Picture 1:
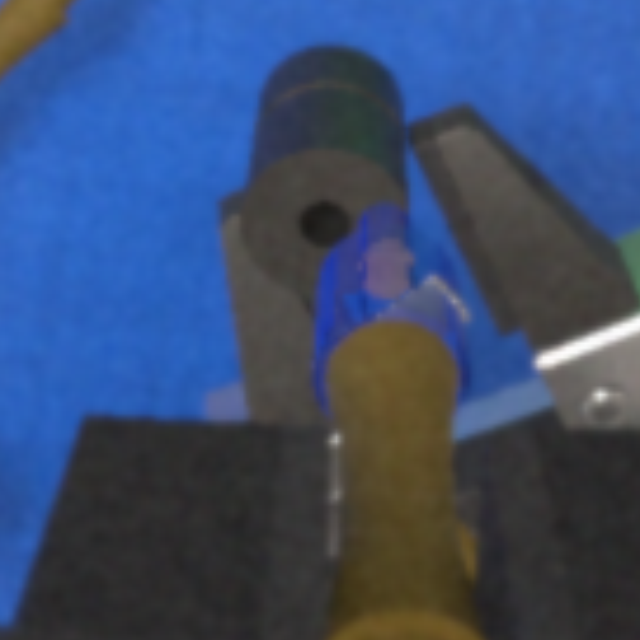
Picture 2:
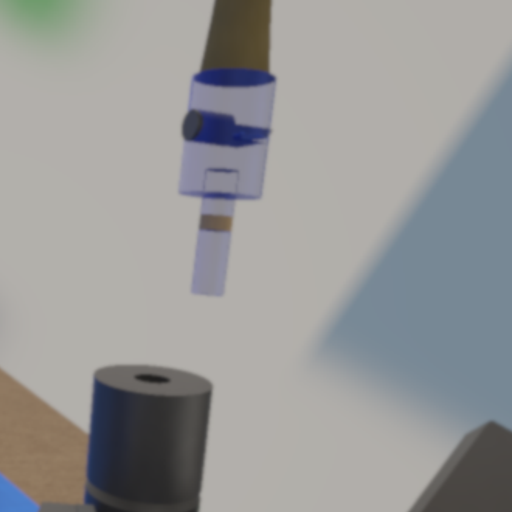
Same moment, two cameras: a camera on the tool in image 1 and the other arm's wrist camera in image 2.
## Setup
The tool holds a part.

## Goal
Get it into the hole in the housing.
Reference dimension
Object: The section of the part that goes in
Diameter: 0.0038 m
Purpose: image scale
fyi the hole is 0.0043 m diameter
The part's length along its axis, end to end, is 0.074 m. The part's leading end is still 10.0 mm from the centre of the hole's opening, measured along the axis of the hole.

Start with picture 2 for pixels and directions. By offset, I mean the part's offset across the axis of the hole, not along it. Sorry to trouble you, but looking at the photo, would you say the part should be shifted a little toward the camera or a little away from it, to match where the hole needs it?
toward
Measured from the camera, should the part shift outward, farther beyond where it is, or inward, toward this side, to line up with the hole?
Inward
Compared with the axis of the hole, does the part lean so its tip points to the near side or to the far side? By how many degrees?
5.9° to the near side
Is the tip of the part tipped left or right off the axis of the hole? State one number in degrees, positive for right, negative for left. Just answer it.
-1.1
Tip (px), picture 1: [385, 224]
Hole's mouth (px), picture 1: [325, 224]
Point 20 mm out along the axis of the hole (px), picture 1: [318, 353]
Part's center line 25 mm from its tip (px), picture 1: [391, 374]
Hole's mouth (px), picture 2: [152, 378]
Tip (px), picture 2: [207, 294]
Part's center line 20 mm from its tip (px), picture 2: [227, 126]
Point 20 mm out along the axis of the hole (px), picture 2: [167, 210]
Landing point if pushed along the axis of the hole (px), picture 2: [198, 374]
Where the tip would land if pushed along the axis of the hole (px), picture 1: [384, 168]
